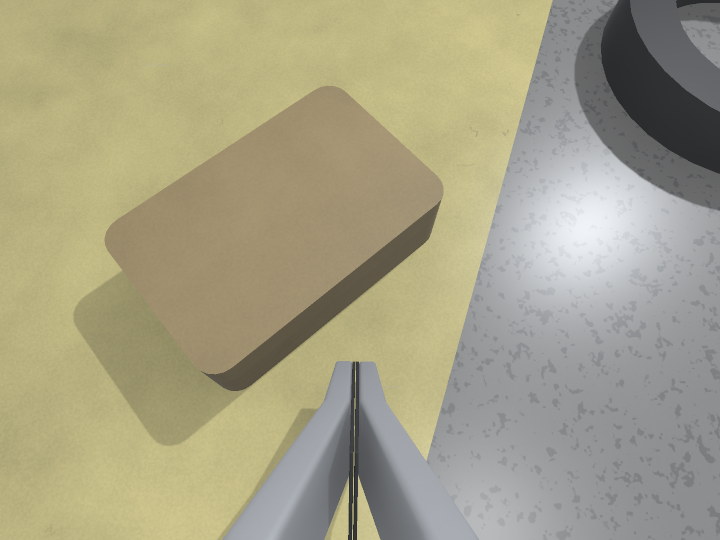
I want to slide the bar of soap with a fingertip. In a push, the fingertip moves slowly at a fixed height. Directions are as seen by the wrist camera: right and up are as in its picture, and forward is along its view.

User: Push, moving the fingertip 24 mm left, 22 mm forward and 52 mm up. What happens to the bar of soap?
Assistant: It slides along with almost no turn.

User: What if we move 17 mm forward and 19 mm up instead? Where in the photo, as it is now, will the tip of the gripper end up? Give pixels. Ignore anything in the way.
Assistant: (355, 324)

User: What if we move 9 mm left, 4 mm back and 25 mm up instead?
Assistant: (322, 310)

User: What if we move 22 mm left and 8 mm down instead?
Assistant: (277, 423)
